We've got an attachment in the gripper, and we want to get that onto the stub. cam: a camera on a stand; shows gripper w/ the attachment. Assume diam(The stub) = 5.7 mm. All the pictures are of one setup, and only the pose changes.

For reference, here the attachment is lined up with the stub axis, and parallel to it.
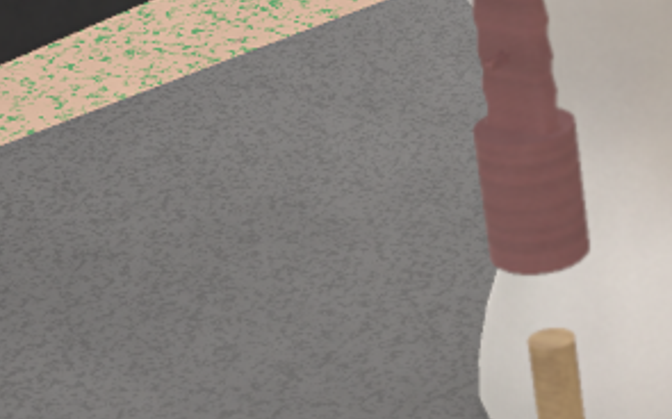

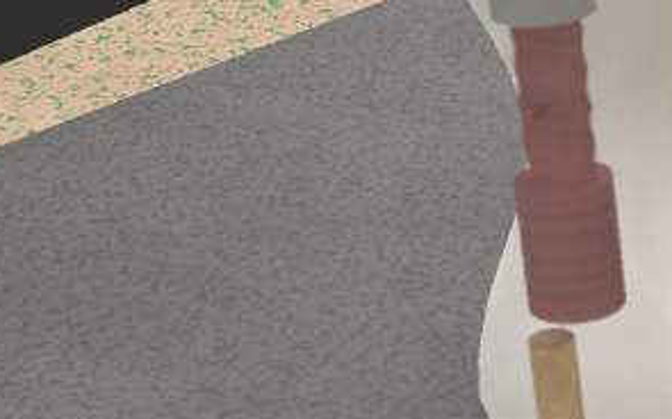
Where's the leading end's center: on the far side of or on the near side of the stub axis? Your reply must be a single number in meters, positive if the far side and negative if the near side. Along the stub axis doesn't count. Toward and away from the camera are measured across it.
0.0024
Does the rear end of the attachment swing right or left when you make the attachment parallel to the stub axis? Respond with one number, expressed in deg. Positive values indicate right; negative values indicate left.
-0.4
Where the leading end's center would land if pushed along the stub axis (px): (580, 326)
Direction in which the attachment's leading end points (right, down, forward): [0.06, 0.92, 0.38]
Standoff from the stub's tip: 0.0027 m

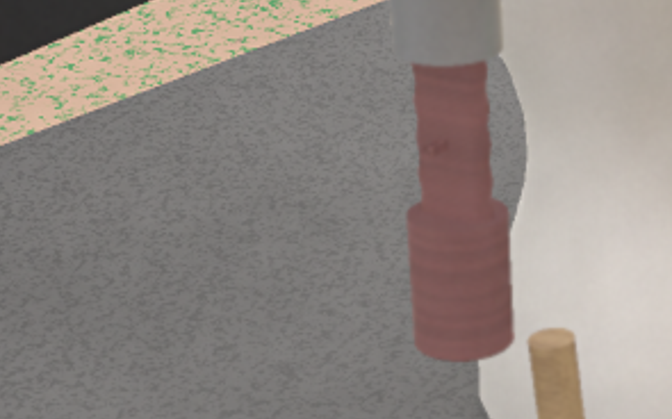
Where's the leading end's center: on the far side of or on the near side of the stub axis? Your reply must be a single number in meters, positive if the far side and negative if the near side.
-0.0003
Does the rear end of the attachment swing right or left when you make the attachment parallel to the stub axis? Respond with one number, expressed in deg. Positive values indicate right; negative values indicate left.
-4.4
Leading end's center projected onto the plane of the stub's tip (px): (465, 350)
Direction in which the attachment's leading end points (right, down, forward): [-0.02, 0.91, 0.41]
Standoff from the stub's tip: 0.0012 m

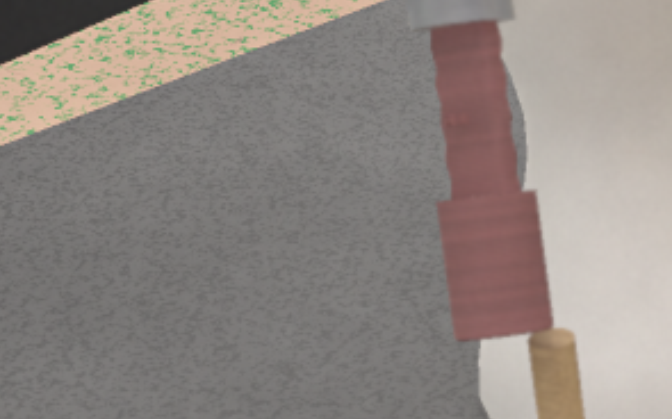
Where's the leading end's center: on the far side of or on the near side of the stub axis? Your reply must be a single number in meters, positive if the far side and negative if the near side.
-0.0021
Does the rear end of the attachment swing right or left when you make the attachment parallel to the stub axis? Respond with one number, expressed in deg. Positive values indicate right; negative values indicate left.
0.1
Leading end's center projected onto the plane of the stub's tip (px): (507, 352)
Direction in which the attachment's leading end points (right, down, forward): [0.12, 0.99, 0.07]
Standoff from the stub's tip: 0.0024 m

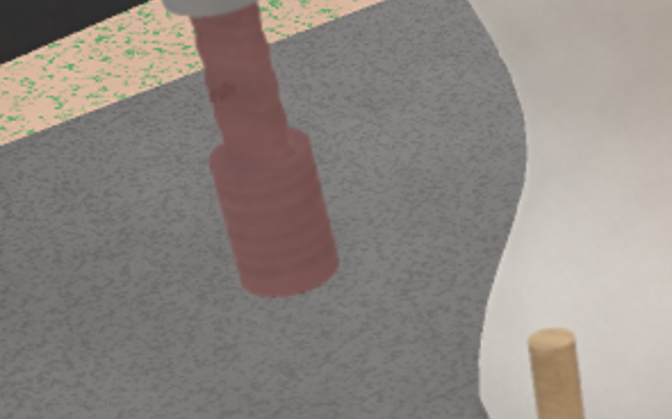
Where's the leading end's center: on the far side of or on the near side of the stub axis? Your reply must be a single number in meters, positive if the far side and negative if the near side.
0.0080
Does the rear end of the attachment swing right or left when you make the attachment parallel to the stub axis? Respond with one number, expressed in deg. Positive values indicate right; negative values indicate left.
3.9
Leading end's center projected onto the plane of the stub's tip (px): (303, 345)
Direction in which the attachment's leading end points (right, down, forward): [0.11, 0.85, 0.52]
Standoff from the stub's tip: 0.0097 m

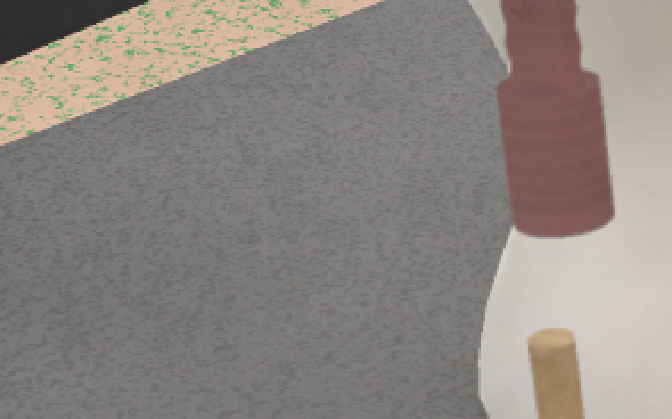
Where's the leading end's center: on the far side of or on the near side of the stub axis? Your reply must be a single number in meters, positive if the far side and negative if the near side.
-0.0060
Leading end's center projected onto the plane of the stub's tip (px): (581, 357)
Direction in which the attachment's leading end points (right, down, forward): [0.07, 0.93, 0.37]
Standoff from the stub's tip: 0.0178 m

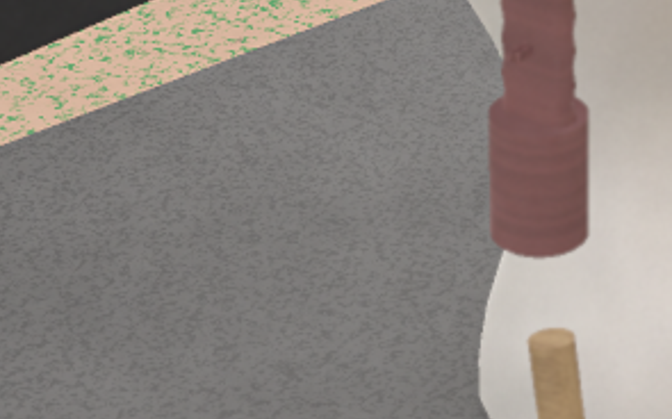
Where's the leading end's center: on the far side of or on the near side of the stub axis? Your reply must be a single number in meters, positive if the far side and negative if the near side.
0.0073
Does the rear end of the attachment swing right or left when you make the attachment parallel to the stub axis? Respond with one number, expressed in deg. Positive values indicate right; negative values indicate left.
-5.7
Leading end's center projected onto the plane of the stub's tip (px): (549, 311)
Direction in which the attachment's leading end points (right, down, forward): [-0.07, 0.84, 0.54]
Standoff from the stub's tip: 0.0105 m

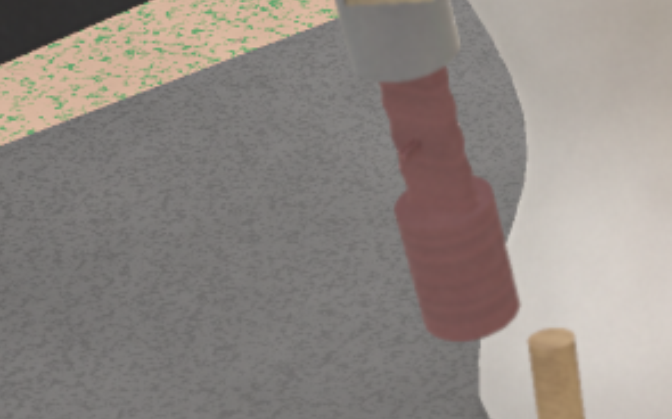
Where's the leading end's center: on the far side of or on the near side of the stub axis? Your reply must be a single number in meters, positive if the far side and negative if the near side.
0.0072
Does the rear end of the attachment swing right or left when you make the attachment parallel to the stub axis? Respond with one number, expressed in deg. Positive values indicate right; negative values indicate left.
5.1
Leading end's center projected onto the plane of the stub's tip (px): (473, 322)
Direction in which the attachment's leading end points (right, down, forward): [0.11, 0.81, 0.58]
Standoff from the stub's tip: 0.0011 m
